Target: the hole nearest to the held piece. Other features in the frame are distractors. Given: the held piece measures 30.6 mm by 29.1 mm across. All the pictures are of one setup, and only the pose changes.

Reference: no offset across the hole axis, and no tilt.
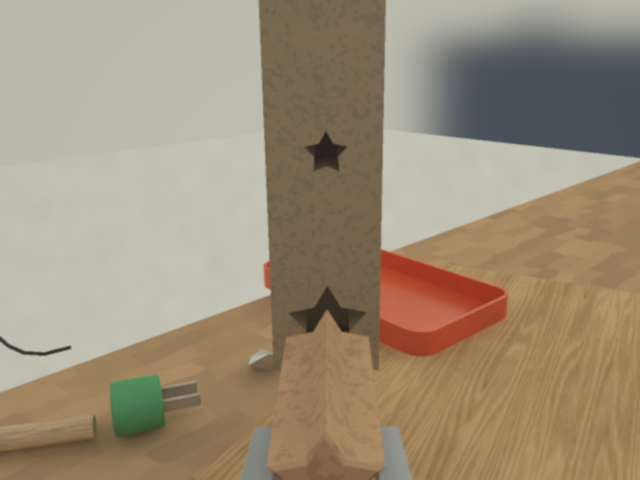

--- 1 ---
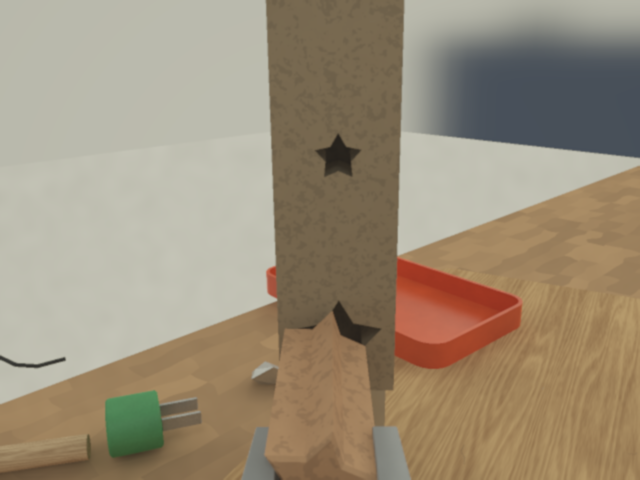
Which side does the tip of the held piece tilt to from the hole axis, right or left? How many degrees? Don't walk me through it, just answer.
0 degrees
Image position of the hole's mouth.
(338, 341)

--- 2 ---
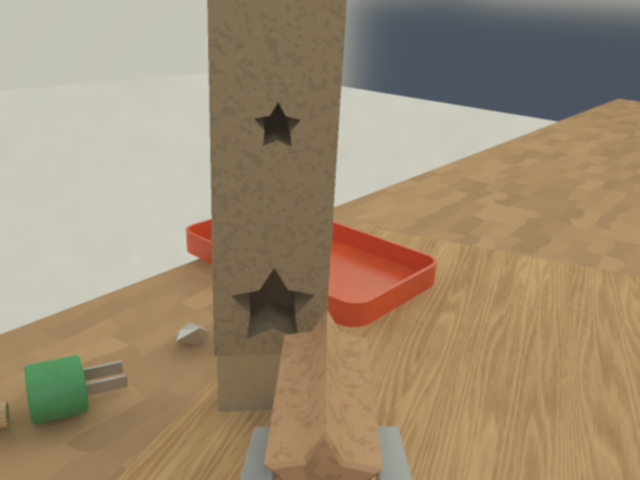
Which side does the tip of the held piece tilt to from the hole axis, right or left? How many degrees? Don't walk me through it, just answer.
Right, 7 degrees
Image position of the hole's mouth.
(273, 307)

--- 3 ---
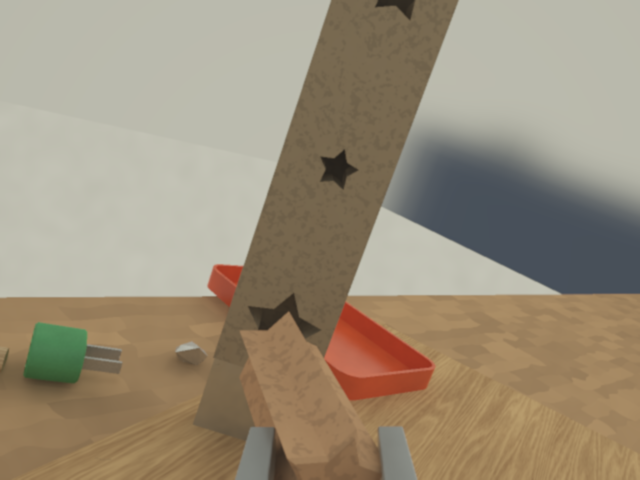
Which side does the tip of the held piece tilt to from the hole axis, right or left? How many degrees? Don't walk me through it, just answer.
Left, 17 degrees
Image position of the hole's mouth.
(280, 329)

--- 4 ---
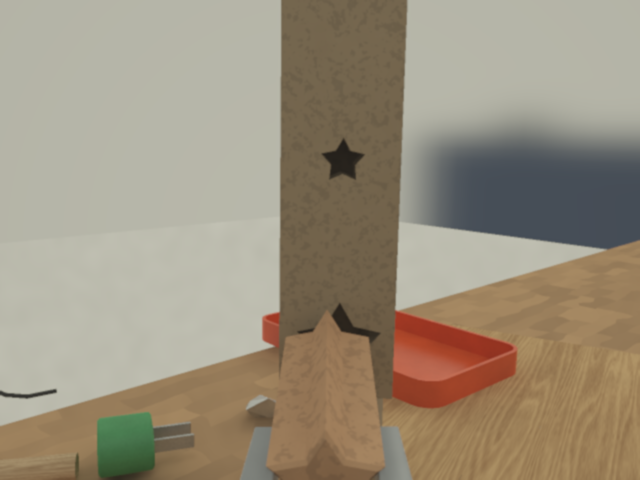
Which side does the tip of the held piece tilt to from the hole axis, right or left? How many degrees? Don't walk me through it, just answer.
Right, 1 degree
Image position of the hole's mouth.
(338, 345)

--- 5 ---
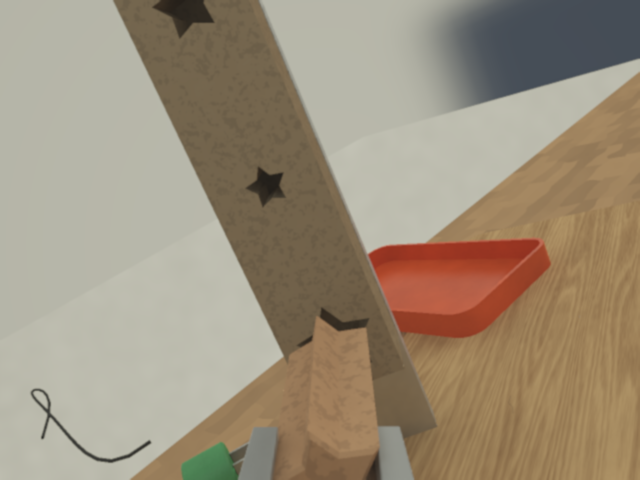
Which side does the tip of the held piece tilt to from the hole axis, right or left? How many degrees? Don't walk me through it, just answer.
0 degrees
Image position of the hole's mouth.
(337, 342)

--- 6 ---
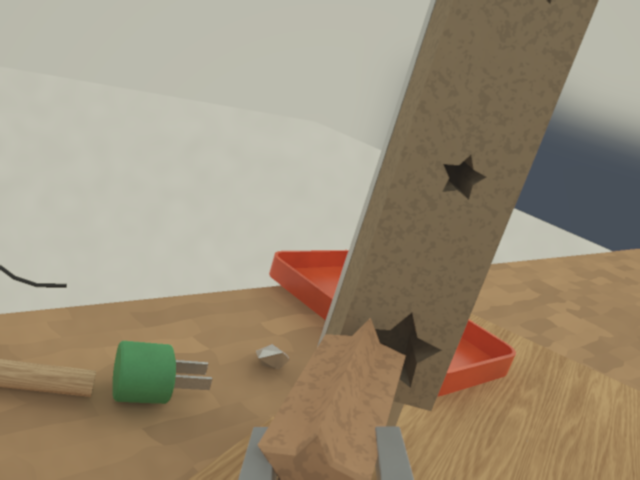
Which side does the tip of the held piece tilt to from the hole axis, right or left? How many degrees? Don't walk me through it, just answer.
Right, 13 degrees
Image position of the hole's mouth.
(397, 351)

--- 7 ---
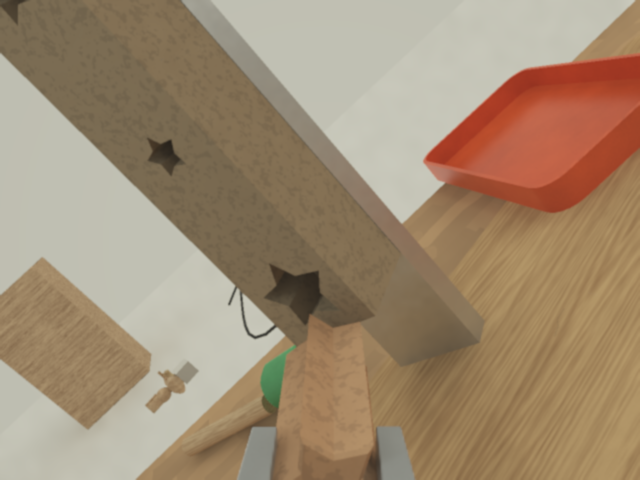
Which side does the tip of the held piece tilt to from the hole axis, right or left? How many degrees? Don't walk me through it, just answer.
Left, 10 degrees
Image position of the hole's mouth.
(299, 294)
